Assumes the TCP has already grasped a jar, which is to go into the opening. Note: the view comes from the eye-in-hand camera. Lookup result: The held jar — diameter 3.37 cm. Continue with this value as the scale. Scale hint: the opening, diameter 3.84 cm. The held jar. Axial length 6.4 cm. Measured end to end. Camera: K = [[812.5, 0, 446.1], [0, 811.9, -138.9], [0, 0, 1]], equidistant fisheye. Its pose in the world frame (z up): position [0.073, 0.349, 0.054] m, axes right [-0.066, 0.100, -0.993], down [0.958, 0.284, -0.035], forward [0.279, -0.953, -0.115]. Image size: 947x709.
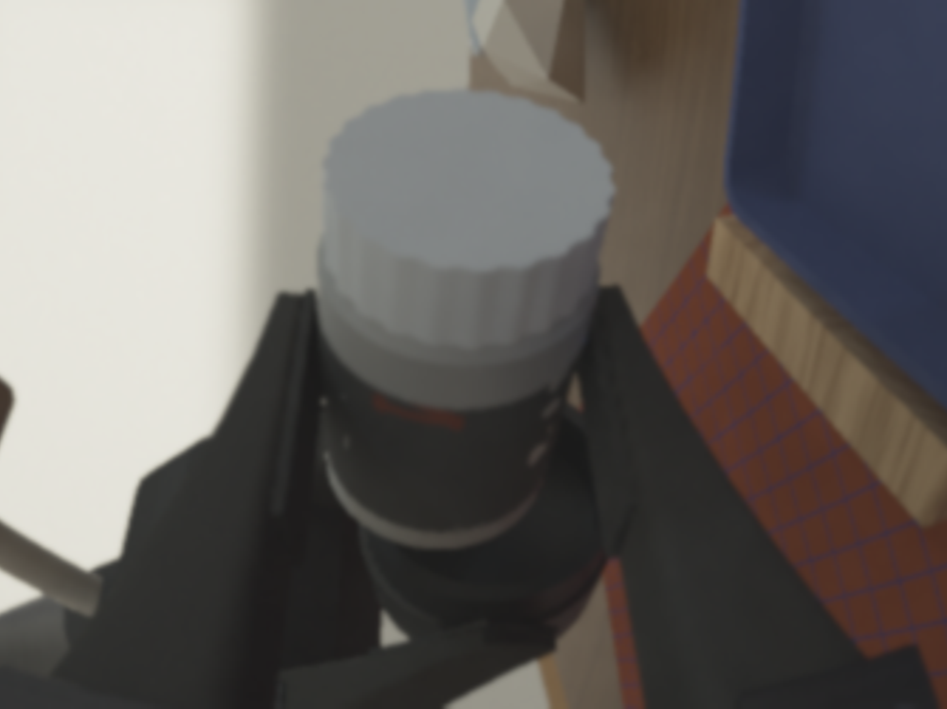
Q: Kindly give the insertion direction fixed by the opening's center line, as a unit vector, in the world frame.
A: [0.99, -0.10, -0.09]

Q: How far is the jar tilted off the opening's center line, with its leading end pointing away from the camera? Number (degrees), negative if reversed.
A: -5

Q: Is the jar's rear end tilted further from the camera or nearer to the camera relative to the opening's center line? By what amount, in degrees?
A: Further, 5°

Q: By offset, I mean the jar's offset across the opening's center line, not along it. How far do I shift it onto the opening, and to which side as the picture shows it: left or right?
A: 8.9 mm to the right

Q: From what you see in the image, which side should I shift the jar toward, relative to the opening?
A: The right

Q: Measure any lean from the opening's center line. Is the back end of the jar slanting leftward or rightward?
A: It slants rightward.

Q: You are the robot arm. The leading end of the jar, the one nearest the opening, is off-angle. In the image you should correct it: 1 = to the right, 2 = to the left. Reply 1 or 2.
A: 1

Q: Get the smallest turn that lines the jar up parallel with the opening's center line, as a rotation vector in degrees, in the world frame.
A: [0, 5, -5]

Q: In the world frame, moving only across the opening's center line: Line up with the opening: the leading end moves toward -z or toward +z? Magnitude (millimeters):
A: -z, 8.8 mm

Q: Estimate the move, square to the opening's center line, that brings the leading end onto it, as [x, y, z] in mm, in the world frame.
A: [-0.7, 0.9, -8.8]

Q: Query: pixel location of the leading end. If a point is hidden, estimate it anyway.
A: (435, 464)

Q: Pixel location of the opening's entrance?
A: (490, 484)

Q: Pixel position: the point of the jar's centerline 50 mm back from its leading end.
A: (459, 258)

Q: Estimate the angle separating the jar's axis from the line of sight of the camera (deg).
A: 30°

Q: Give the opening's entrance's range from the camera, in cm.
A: 14.8 cm

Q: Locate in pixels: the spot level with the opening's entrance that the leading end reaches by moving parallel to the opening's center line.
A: (436, 485)

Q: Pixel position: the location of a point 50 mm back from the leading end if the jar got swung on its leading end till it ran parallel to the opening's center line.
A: (424, 284)
